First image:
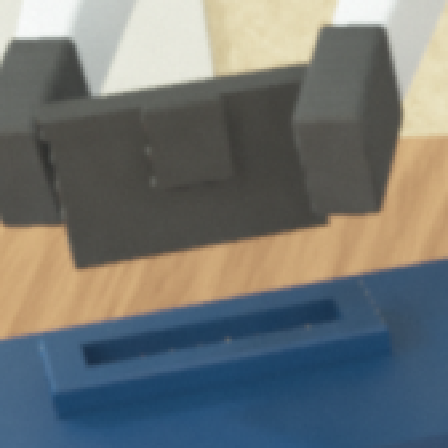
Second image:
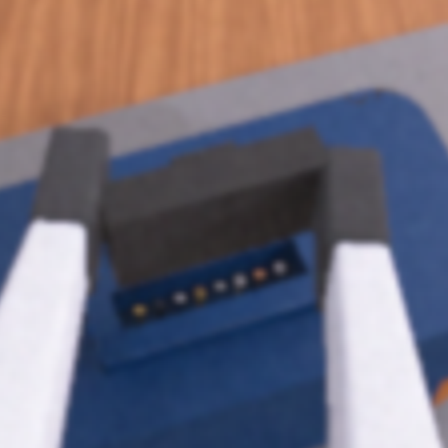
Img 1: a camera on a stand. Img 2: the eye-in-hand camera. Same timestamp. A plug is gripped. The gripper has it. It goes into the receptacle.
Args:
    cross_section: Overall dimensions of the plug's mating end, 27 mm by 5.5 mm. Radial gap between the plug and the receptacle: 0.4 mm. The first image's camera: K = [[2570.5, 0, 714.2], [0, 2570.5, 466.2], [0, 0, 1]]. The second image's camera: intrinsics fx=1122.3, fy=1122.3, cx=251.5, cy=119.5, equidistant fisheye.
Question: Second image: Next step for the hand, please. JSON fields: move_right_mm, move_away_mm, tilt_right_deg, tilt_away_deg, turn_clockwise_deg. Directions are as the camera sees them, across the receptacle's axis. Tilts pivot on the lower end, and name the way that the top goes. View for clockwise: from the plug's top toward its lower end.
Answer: {"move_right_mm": 0.3, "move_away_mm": 0.0, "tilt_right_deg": 0, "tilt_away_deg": 0, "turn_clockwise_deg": 0}
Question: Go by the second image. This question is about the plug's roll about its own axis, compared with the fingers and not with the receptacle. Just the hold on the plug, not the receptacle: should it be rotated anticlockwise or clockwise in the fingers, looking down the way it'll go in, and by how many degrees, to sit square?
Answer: Clockwise, 23°
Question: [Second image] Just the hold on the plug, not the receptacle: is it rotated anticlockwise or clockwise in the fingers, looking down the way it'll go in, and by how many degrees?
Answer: Anticlockwise, 23°
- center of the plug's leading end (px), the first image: (200, 239)
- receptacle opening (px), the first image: (212, 331)
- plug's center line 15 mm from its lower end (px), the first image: (178, 105)
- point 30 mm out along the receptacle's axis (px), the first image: (169, 67)
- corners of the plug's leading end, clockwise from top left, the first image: (69, 253), (320, 208), (330, 226), (75, 272)
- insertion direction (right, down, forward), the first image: [0.06, 0.88, 0.47]
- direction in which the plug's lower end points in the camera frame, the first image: [0.06, 0.88, 0.46]
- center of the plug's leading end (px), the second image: (210, 244)
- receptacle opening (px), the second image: (210, 283)
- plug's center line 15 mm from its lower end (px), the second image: (213, 181)
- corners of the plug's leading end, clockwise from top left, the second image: (106, 255), (296, 199), (312, 232), (118, 290)
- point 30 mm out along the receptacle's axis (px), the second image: (216, 160)
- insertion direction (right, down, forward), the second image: [-0.06, 0.60, 0.80]
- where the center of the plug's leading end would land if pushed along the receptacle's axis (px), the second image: (208, 283)
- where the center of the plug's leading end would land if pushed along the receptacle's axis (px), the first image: (215, 331)
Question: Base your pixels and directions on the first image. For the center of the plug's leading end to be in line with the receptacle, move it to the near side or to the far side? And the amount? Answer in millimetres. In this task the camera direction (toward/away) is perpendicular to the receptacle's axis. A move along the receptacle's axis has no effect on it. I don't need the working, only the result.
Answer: 0 mm
